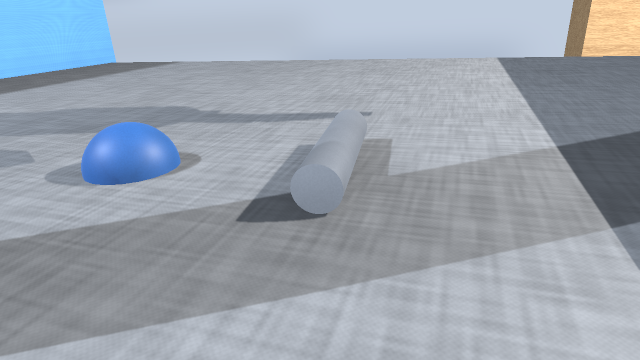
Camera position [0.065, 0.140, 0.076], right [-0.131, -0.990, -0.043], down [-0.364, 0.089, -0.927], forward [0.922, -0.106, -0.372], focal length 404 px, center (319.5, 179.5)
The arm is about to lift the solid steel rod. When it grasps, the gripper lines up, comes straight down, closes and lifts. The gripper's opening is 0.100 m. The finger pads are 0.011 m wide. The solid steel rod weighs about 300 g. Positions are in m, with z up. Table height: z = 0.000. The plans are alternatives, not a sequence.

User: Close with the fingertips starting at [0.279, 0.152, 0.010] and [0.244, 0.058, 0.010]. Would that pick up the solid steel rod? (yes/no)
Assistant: yes

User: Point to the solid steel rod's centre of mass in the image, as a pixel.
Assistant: [336, 151]

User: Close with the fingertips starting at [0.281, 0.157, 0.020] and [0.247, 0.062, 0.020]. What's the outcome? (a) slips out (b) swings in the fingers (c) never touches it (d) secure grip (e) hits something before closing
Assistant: a

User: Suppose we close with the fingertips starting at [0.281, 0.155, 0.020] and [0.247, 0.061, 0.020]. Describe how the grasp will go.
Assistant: It slips out of the fingers as they lift.

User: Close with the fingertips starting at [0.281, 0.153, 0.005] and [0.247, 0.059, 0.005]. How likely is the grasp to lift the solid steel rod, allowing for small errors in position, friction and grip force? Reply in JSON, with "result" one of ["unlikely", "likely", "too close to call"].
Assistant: {"result": "likely"}
